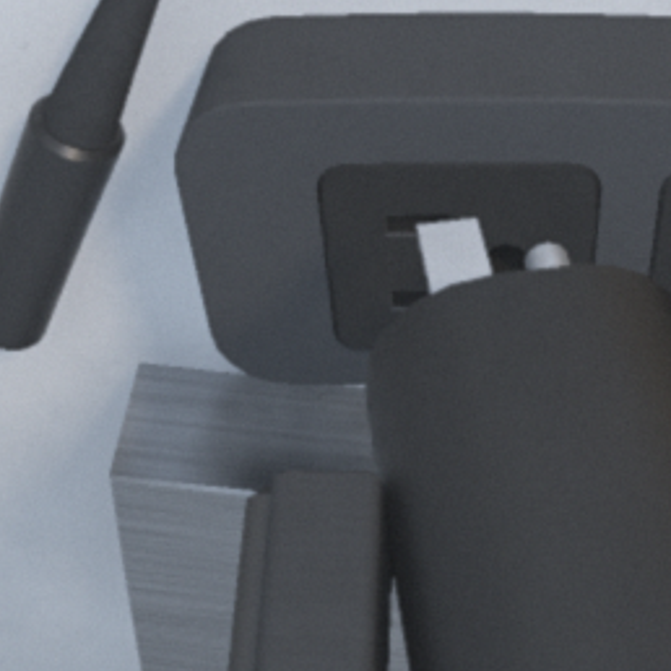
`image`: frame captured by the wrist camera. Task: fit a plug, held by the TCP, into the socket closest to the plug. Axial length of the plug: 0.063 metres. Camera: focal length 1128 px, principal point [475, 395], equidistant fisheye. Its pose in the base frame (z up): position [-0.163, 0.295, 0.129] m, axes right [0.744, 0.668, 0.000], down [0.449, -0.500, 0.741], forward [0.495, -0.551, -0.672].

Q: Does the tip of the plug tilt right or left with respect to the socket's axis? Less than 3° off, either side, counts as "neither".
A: left
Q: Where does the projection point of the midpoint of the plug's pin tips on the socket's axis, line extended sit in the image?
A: [458, 339]
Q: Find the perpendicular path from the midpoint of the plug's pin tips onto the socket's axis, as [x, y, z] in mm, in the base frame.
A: [5.1, -11.6, 0.0]
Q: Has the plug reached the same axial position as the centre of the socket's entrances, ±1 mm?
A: no
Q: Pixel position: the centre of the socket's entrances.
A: [459, 264]
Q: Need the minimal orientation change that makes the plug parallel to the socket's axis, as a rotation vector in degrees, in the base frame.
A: [5, -9, 0]
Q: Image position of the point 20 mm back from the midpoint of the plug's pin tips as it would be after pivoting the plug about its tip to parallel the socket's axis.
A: [495, 396]
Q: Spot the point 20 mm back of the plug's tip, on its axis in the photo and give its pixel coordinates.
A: [530, 398]
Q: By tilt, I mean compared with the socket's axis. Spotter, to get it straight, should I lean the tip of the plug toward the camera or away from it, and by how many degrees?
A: Away from the camera, 2°
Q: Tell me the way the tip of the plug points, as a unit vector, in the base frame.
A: [-0.16, -0.09, -0.98]
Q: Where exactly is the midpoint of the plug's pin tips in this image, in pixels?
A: [493, 262]
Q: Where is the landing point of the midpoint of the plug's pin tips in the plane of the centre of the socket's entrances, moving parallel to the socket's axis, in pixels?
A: [491, 188]
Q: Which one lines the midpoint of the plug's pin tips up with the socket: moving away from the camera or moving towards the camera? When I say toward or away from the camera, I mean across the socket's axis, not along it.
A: away
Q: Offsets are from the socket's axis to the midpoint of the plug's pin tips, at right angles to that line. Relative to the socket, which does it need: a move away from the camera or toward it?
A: away
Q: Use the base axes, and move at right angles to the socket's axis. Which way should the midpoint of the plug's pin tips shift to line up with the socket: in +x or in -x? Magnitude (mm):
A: 5 mm +x
